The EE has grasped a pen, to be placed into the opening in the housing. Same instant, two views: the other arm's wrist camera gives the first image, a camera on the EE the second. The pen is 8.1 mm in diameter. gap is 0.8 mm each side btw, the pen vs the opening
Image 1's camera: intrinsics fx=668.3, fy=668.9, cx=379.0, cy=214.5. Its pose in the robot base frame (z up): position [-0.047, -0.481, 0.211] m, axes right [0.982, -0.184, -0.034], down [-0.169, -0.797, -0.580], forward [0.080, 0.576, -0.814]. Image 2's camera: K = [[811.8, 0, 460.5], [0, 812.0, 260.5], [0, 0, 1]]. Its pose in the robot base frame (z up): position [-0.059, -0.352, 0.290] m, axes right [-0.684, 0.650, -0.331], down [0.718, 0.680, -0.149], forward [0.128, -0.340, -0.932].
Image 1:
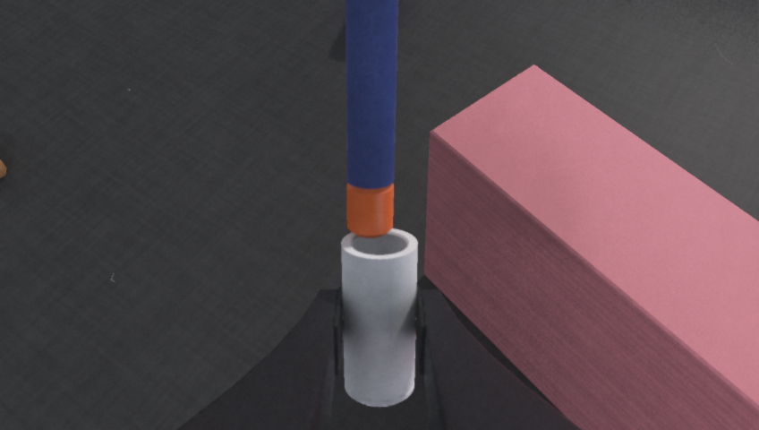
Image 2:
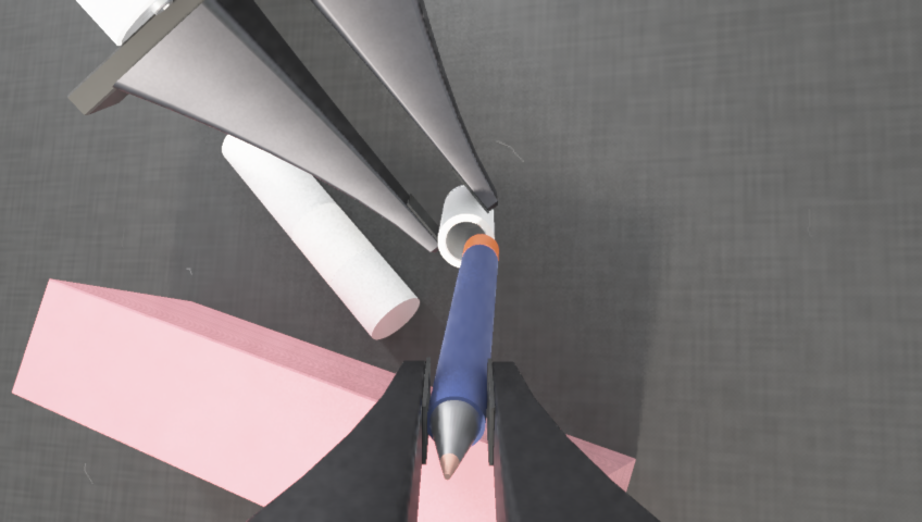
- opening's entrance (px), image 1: (379,242)
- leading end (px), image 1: (369,230)
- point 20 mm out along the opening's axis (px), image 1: (379,129)
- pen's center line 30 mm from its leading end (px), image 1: (371,60)
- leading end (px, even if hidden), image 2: (481,249)
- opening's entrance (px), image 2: (466,241)
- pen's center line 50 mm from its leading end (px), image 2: (469,330)
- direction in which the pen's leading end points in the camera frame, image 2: [0.07, -0.29, 0.95]
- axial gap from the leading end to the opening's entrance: 0.7 mm
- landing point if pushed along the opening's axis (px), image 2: (481,248)
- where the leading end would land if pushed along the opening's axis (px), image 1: (369,234)
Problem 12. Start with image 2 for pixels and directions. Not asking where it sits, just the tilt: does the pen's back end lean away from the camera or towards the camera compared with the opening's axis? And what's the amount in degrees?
towards, 2°
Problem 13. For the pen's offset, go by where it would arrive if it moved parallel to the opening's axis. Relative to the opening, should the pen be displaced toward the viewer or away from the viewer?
Toward the viewer
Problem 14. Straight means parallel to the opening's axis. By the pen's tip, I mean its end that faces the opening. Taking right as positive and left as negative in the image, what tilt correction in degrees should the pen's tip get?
-2°
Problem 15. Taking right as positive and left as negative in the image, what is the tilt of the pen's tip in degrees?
2°
